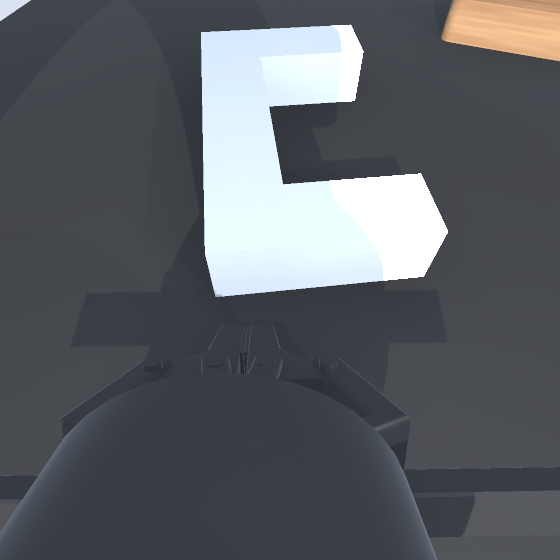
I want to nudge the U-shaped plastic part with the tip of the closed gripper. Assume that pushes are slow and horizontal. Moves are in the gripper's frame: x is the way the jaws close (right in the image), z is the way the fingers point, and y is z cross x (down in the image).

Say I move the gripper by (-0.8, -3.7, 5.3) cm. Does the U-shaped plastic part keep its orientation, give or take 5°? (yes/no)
no
